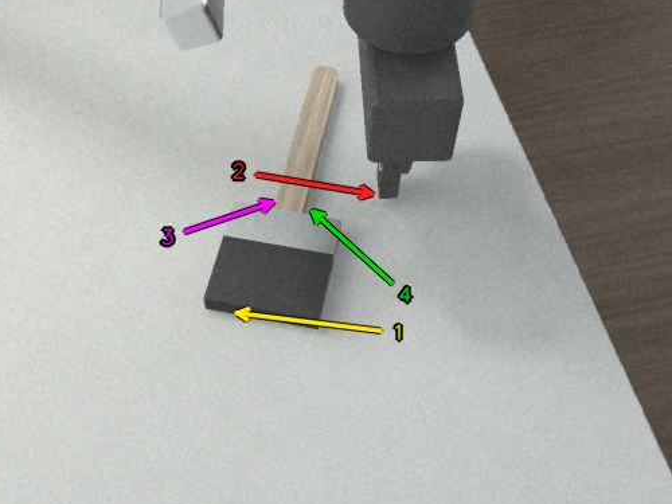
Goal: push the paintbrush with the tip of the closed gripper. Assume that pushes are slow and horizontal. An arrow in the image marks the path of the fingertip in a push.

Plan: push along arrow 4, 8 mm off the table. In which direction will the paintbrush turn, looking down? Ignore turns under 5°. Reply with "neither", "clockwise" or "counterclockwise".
counterclockwise
